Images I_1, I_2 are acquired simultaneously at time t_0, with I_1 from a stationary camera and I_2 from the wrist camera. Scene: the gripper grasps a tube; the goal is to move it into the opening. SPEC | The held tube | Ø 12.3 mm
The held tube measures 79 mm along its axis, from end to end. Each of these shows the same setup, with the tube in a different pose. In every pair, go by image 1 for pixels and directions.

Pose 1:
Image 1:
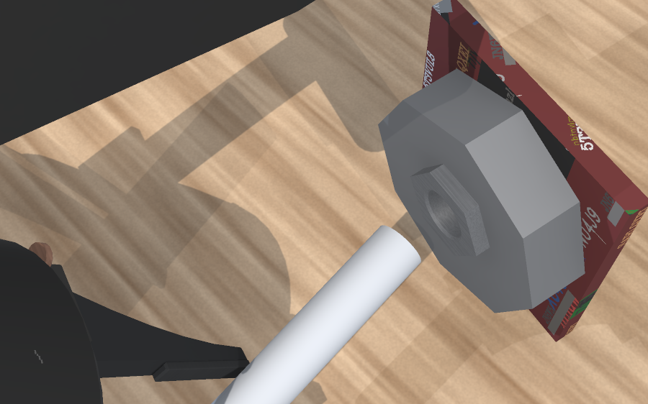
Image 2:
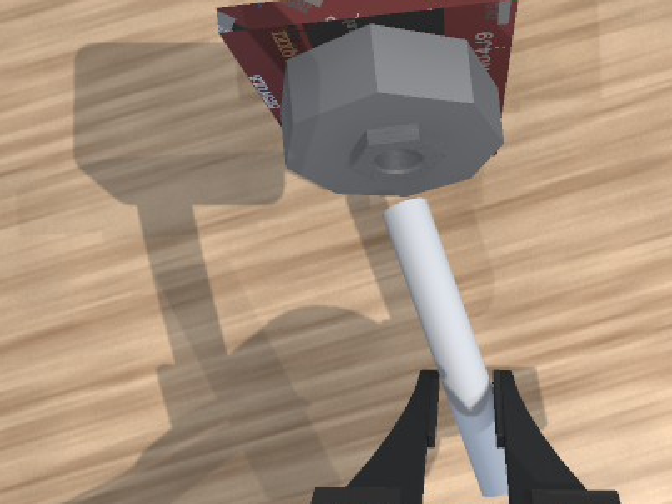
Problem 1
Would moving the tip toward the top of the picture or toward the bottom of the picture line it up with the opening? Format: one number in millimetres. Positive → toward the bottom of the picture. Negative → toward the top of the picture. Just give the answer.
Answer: -0.5

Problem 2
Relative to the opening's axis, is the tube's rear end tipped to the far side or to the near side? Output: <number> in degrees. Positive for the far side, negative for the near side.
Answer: -0.1

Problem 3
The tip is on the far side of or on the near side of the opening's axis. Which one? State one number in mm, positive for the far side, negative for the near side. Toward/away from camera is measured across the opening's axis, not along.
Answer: 1.4

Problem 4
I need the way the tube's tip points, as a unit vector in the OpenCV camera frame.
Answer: [0.68, -0.69, 0.24]

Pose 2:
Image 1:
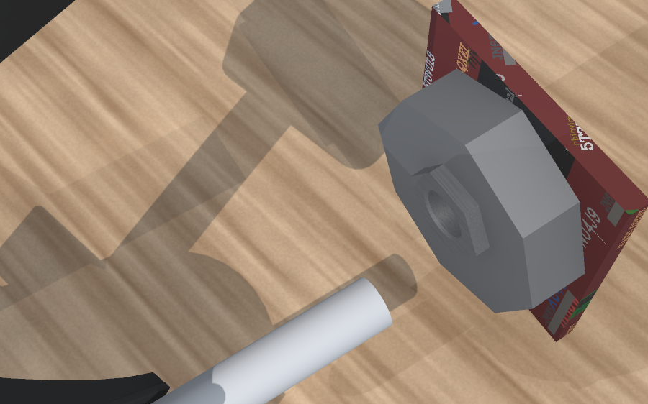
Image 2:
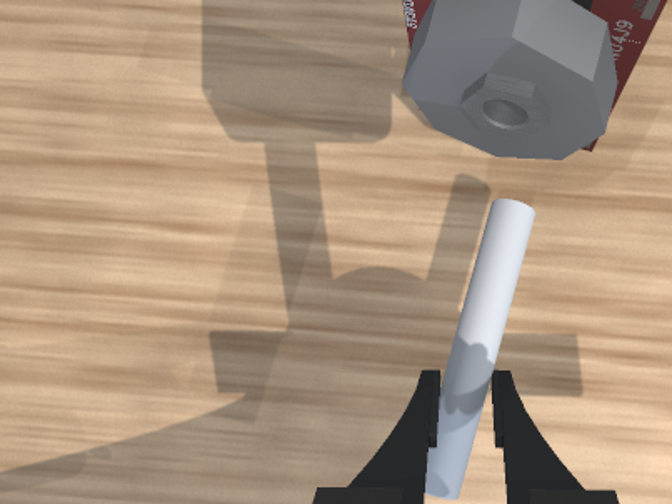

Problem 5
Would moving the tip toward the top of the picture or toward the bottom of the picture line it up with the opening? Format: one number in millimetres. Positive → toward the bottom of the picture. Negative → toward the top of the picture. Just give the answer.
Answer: -8.3

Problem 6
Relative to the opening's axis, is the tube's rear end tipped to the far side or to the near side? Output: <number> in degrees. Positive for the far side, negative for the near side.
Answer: -0.3

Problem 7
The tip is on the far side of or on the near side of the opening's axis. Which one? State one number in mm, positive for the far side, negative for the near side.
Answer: -2.6

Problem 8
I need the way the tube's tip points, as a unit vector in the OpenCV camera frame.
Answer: [0.84, -0.48, 0.23]

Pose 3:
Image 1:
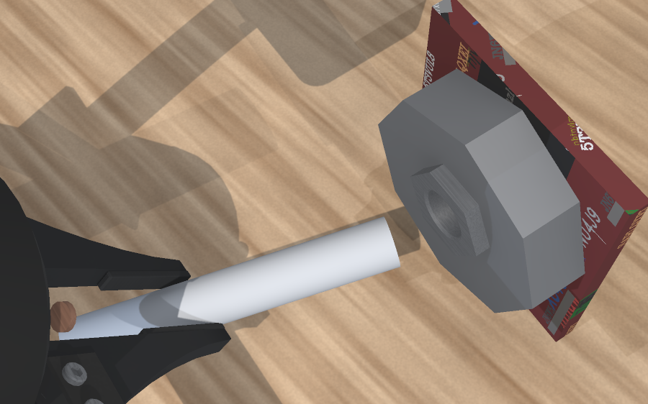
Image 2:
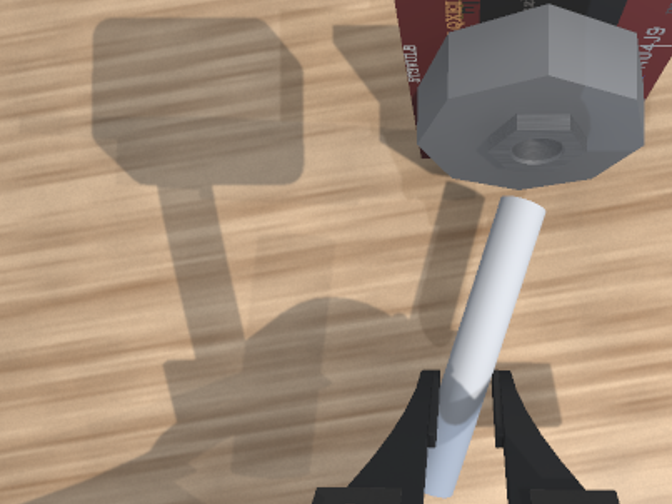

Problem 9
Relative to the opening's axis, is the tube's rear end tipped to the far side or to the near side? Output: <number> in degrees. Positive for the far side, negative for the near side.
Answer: 12.8

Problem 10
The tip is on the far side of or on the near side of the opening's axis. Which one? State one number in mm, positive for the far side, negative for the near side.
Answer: 5.6

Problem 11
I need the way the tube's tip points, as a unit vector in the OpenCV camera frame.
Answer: [0.95, -0.31, -0.01]

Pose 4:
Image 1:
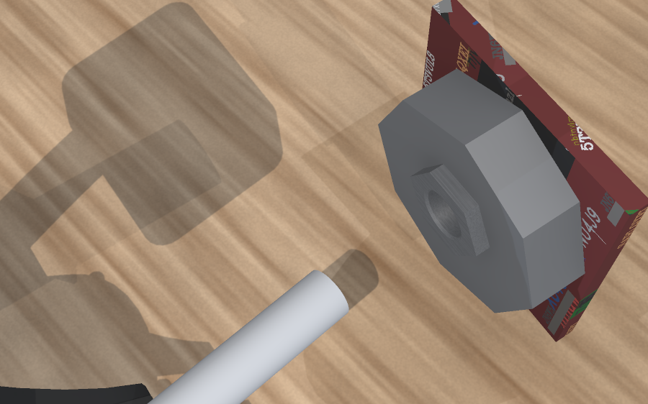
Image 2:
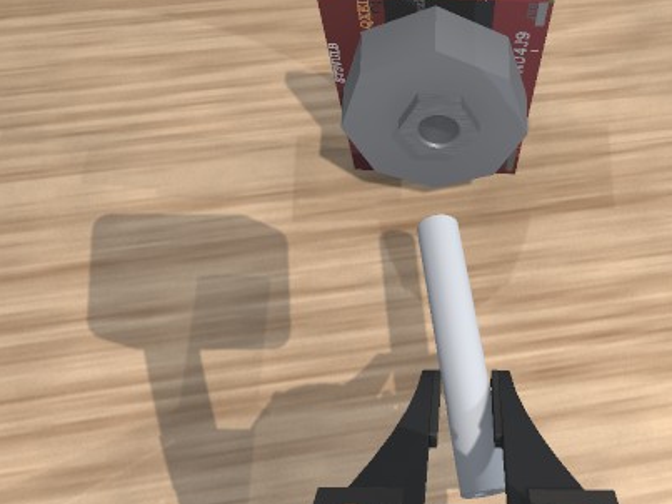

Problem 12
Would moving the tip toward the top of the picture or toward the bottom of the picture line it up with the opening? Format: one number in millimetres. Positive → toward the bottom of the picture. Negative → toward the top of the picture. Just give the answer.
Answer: -1.2

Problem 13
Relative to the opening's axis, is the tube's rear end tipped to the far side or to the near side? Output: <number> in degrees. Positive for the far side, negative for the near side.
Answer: -8.0

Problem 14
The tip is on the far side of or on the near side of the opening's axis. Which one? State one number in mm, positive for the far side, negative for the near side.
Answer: 3.1

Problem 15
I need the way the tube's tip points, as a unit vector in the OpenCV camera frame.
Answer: [0.74, -0.57, 0.36]
